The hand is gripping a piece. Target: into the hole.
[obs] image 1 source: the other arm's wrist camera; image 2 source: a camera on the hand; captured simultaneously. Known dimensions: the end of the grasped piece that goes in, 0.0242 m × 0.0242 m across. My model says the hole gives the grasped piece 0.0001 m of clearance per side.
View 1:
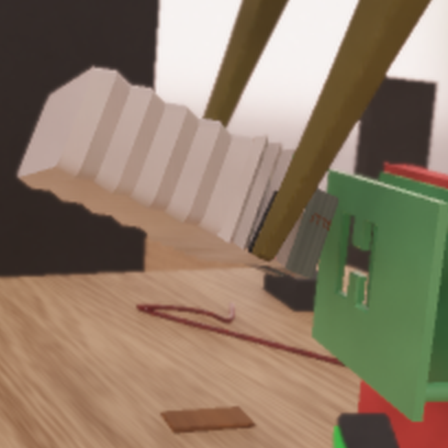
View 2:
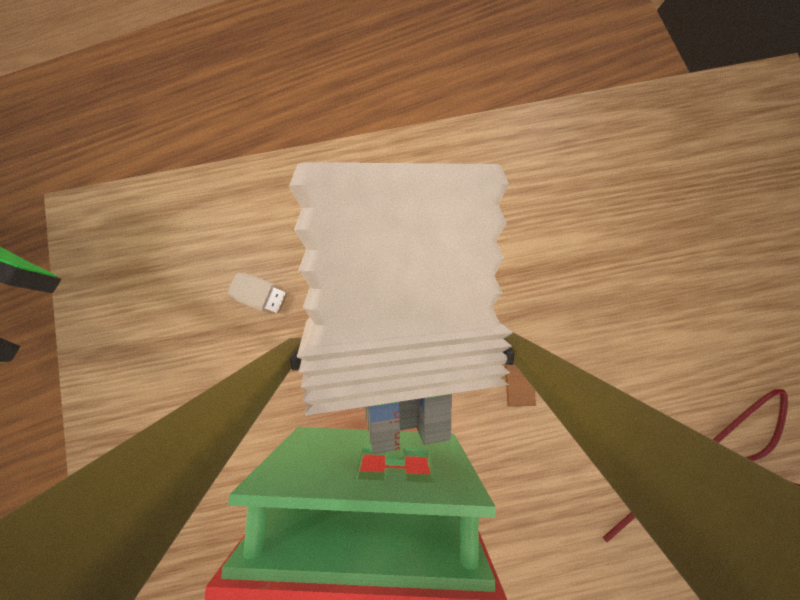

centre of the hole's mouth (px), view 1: (354, 260)
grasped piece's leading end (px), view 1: (305, 239)
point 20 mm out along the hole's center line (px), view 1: (290, 259)
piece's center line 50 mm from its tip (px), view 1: (152, 171)
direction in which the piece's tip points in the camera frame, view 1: [0.83, 0.36, 0.43]
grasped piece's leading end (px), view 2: (403, 422)
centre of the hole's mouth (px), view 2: (395, 462)
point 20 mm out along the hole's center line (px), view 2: (397, 403)
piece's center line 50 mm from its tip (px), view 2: (399, 276)
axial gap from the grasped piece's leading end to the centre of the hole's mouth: 15 mm
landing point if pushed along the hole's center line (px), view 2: (401, 470)
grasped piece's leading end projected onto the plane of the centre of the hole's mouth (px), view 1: (353, 240)

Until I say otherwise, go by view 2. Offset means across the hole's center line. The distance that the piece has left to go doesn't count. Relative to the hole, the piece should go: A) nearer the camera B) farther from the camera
B

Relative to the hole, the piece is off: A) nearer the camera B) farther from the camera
A

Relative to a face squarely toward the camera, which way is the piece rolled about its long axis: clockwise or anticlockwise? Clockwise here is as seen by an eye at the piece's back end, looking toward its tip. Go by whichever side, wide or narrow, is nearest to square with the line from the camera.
anticlockwise

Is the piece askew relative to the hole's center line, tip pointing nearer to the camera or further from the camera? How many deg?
further, 21°

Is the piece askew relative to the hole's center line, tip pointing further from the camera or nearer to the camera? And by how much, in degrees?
further, 21°

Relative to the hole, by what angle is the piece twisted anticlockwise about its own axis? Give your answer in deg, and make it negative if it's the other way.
12

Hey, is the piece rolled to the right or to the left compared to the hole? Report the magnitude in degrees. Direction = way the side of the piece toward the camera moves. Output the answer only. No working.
right, 12°

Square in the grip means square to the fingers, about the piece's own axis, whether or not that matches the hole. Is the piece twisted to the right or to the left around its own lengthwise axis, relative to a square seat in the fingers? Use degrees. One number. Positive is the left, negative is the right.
-12

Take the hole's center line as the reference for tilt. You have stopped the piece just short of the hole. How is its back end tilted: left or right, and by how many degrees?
Left, 3°

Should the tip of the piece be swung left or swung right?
It should be swung left.

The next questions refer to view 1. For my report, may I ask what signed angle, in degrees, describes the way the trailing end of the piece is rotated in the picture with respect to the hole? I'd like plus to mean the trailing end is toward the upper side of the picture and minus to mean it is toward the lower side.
+19°
